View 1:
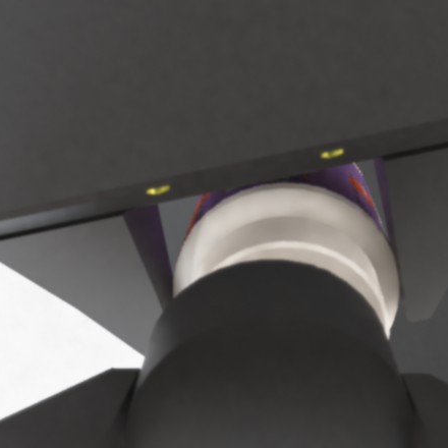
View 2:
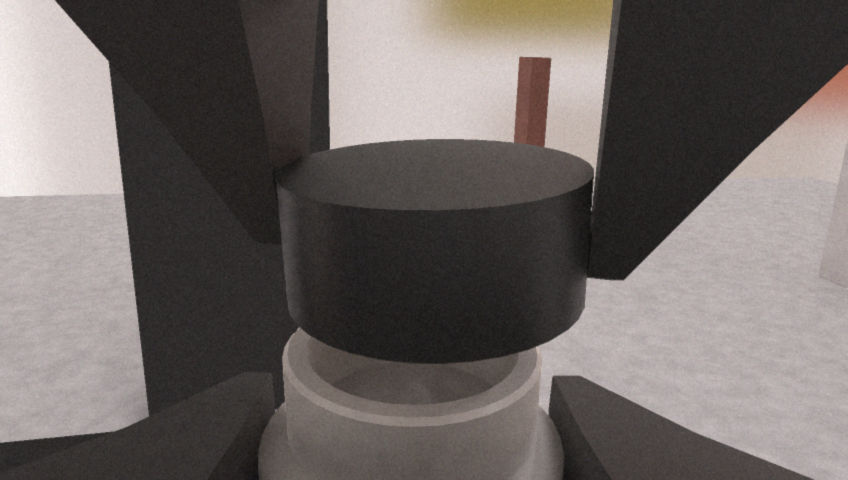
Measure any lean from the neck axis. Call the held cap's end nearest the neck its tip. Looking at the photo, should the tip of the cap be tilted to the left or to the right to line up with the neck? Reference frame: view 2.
To the left.
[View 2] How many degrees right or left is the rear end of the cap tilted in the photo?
2° left.
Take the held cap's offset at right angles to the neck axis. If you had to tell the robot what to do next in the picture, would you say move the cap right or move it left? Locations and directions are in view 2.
I'd say move it left.
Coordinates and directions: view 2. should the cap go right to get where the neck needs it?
no
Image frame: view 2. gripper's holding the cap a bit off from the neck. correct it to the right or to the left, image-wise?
to the left
